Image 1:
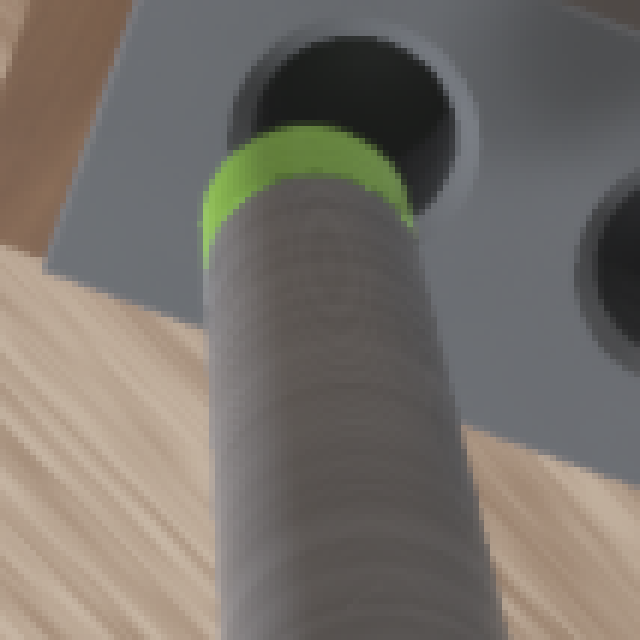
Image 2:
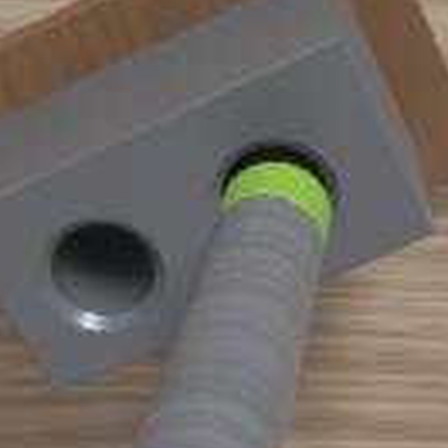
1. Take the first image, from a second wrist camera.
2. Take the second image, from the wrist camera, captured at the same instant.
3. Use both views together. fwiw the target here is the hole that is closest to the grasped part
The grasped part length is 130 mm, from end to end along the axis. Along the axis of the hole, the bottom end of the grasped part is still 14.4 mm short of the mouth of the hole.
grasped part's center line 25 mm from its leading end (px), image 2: (256, 282)
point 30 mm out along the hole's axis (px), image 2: (277, 284)
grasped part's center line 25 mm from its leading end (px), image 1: (321, 338)
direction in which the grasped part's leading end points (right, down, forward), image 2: [0.14, -0.51, 0.85]
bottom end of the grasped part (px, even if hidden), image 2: (277, 210)
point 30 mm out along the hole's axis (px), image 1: (345, 230)
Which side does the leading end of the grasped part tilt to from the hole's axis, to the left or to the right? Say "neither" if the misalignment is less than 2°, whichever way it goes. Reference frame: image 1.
left
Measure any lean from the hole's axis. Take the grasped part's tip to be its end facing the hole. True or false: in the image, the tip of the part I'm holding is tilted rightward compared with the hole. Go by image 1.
False
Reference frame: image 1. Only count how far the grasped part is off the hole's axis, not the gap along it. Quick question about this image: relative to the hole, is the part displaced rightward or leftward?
It's displaced leftward.
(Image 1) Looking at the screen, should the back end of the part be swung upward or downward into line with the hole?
upward
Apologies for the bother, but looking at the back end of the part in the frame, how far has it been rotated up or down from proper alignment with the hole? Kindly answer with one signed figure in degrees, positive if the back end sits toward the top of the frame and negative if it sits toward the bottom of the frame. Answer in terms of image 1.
-6°
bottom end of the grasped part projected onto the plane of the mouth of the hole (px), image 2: (275, 173)
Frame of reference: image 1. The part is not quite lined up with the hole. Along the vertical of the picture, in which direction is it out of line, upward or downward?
Downward
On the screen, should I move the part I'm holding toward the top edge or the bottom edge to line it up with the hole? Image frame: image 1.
top
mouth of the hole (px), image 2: (274, 200)
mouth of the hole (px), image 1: (354, 142)
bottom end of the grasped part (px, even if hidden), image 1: (305, 220)
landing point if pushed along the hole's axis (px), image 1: (311, 178)
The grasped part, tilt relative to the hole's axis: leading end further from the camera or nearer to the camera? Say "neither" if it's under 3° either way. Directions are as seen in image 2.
neither
